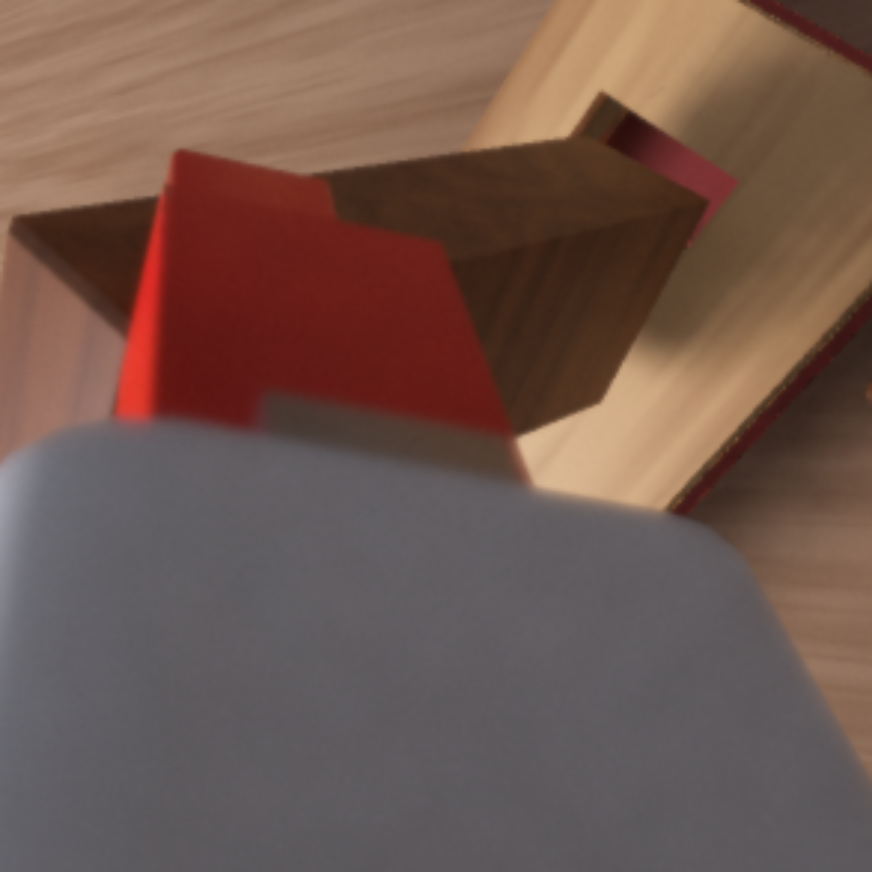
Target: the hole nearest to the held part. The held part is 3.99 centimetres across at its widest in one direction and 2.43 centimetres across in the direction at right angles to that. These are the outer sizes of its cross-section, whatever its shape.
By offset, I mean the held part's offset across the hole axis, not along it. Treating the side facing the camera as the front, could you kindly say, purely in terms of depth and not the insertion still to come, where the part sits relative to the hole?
In front of it

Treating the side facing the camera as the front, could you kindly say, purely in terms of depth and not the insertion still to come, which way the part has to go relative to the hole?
Toward the back

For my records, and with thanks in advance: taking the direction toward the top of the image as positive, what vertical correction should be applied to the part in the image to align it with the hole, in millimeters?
+5.5 mm

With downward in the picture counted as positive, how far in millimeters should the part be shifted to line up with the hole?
-5.5 mm

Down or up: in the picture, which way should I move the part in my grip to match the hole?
up

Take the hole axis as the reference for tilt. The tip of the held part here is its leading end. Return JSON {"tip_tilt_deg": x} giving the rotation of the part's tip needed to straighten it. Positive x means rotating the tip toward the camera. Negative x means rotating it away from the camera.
{"tip_tilt_deg": -11}

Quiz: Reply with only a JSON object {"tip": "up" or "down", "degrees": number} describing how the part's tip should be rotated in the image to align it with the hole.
{"tip": "down", "degrees": 3}

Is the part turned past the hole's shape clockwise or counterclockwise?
counterclockwise

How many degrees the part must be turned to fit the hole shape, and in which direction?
8° clockwise
